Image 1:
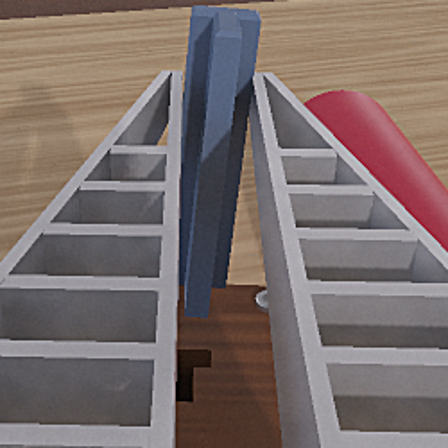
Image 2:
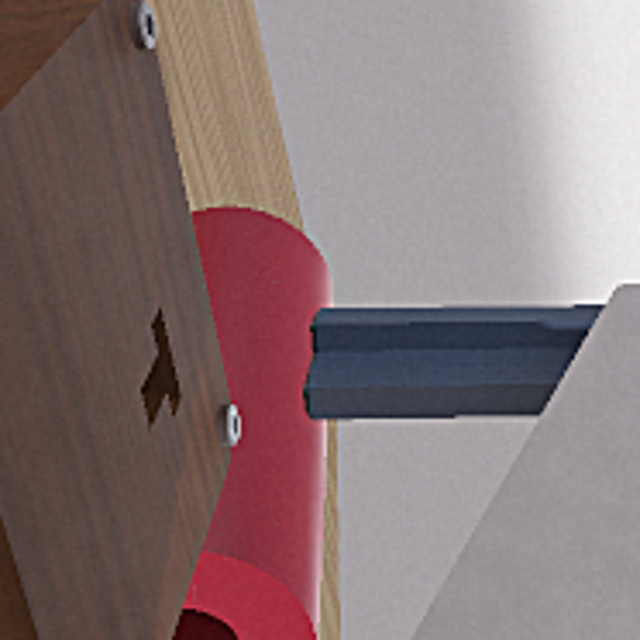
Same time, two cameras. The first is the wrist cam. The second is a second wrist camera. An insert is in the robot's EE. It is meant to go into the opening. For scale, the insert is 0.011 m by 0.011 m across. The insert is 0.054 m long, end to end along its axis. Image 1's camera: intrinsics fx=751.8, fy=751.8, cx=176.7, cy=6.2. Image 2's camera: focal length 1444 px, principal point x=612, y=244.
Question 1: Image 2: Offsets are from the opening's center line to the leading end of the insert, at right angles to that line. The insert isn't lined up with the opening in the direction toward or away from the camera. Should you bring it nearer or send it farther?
Nearer
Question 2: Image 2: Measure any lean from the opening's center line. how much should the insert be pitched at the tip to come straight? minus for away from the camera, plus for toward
-2°
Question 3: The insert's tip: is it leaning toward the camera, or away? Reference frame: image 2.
toward
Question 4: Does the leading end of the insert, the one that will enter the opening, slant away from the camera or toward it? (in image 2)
toward
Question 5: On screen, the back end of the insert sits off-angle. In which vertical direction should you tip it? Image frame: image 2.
Up
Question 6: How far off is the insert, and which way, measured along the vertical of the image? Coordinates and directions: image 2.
0.9 mm toward the bottom
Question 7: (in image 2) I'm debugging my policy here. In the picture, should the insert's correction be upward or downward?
Upward
